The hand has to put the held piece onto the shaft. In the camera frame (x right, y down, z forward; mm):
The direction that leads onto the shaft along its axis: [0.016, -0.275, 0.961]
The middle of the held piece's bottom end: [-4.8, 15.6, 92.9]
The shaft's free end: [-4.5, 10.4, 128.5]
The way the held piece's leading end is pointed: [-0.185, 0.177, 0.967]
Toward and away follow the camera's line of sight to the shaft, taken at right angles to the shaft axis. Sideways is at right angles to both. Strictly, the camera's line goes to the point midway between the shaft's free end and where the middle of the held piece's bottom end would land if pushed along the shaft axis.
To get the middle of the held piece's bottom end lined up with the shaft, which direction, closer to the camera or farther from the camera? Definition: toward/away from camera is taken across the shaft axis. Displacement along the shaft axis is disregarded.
Farther
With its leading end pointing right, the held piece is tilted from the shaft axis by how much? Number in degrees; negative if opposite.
-8
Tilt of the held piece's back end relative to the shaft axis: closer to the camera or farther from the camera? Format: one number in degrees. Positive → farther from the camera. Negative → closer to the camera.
-28
